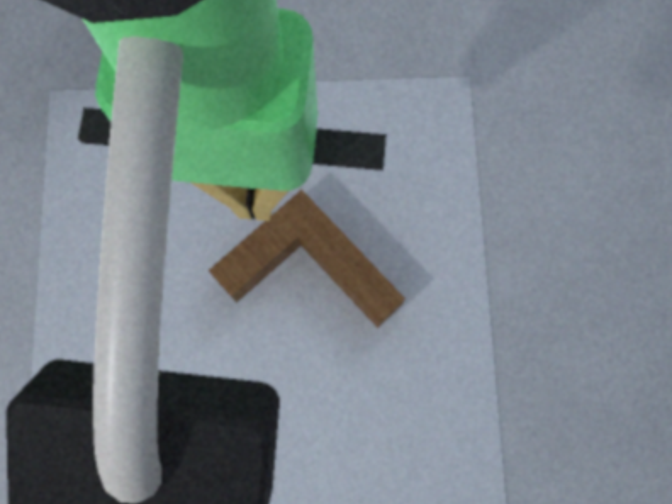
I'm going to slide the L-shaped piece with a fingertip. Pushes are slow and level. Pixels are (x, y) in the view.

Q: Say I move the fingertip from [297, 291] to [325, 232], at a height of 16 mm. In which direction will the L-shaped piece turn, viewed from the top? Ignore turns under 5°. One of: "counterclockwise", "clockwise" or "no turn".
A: counterclockwise
